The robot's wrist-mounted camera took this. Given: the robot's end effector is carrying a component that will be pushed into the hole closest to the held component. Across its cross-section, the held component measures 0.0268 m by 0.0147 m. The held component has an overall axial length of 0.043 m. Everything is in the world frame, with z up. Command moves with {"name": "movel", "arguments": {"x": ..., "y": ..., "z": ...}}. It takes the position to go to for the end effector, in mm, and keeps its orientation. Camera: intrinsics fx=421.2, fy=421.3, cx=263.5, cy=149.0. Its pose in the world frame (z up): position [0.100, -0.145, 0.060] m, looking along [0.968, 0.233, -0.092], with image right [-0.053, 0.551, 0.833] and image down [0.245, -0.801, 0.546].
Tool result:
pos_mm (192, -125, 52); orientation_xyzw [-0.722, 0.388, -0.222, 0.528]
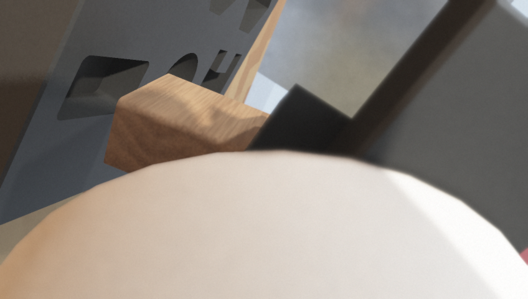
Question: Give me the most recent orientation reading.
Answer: [-0.722, 0.388, -0.222, 0.528]
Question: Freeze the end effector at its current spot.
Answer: {"name": "movel", "arguments": {"x": 192, "y": -125, "z": 52}}
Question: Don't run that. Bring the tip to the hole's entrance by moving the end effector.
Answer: {"name": "movel", "arguments": {"x": 196, "y": -123, "z": 41}}
